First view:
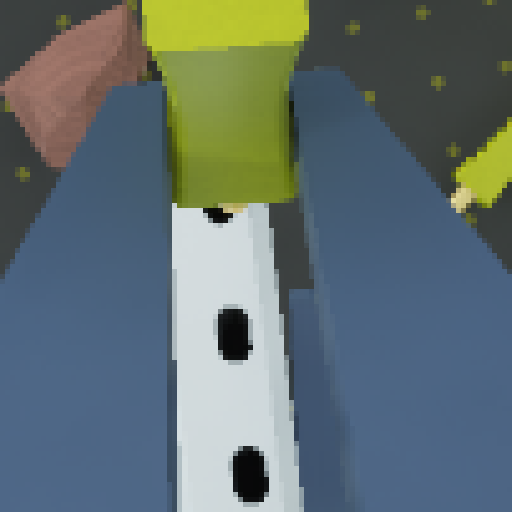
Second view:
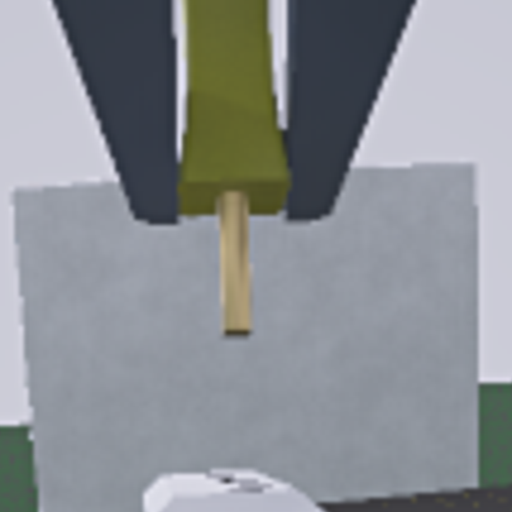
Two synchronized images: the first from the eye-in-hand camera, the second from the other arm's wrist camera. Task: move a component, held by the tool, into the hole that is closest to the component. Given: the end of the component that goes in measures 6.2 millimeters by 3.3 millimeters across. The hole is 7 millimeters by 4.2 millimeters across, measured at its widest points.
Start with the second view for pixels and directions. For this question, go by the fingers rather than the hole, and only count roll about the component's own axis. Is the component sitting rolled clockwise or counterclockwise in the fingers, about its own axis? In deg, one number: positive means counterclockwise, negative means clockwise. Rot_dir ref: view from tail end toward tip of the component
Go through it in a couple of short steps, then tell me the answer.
Across its tip, its midline runs from [222, 334] to [251, 333]
Square in the fingers, that would run from [222, 334] to [251, 333]
So it's rolled about 0°
Final answer: 0

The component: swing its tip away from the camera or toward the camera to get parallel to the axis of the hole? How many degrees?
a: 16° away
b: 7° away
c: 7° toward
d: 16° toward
b

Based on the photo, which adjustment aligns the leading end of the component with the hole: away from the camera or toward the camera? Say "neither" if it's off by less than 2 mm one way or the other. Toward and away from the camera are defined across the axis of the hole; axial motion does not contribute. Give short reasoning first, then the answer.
The second view: tip at [237, 333], hole at [225, 474]
The first view: tip at [233, 188], hole at [218, 196]
Let g be the gap along the axis, d the offset away from the second view's camera, and s the offset to the right in the second view
s ≈ 2.3 mm
In the second view it looks 15.9 mm out along the axis: 1.0 g + 0.04 d = 15.9
In the first view it looks 0.5 mm out along the axis: 0.23 g + 0.96 d - 0.17 s = 0.5
Solving: g = 16.0 mm, d = -2.9 mm
Final answer: away

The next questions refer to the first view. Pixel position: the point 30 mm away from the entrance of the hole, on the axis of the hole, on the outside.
[204, 132]

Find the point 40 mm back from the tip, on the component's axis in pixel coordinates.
[224, 30]

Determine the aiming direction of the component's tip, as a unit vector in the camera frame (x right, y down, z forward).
[0.02, 0.42, 0.91]

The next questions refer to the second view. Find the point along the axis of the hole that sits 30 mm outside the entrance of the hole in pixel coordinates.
[210, 217]

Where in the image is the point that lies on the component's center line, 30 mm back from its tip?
[228, 86]

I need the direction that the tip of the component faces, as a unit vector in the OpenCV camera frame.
[0.03, 1.00, 0.00]

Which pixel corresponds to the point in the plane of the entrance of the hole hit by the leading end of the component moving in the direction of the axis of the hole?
[245, 474]

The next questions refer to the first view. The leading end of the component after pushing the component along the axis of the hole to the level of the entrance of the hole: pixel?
[238, 218]
